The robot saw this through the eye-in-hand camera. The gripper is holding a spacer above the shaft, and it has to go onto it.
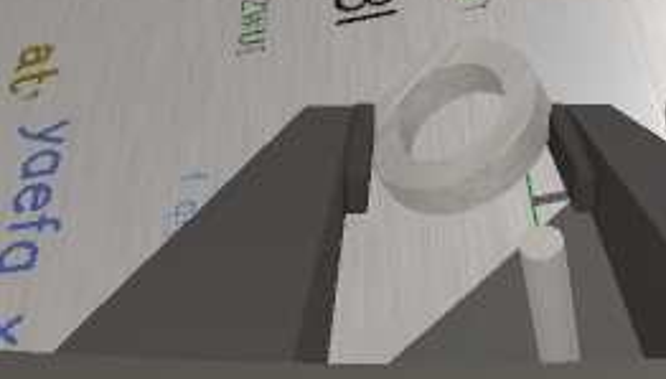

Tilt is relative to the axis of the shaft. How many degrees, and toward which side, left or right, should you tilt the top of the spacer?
14.3 degrees, right
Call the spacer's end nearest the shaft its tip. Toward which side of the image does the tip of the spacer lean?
Right
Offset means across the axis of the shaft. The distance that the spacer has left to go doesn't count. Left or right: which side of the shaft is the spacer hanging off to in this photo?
left
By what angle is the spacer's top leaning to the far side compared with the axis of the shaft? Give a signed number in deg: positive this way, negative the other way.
-2.8
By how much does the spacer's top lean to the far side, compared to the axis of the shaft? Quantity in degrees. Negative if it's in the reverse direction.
-2.8
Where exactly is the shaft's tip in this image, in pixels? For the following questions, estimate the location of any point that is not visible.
[541, 242]
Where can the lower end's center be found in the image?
[465, 138]
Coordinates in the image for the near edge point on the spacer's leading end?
[478, 208]
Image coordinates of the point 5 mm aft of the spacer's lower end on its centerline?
[448, 113]
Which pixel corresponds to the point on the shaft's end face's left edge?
[519, 246]
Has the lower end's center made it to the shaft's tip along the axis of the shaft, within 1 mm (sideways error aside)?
no
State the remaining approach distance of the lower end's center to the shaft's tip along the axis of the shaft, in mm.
21.7 mm
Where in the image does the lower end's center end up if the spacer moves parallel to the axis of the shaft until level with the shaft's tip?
[490, 251]
